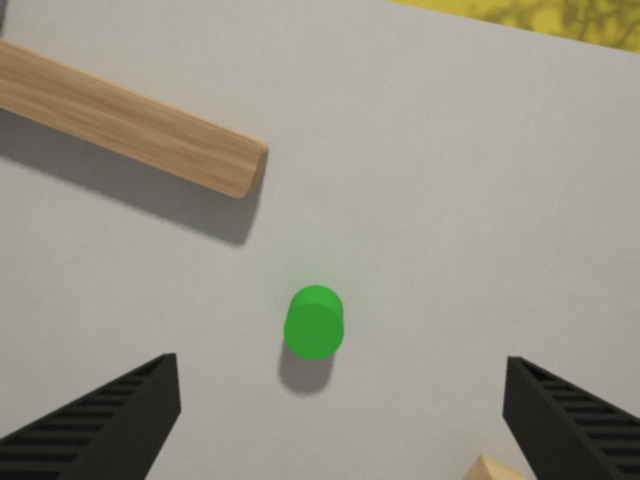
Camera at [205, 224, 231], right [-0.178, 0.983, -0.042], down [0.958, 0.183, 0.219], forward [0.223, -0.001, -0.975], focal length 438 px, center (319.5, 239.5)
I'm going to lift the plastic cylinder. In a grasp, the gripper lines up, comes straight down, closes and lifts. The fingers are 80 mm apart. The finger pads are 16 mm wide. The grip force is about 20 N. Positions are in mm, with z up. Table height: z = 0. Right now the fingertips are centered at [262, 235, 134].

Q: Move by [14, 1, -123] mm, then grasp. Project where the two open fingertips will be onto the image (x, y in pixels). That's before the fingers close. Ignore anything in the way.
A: [261, 281] and [413, 282]

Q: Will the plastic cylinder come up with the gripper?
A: No.
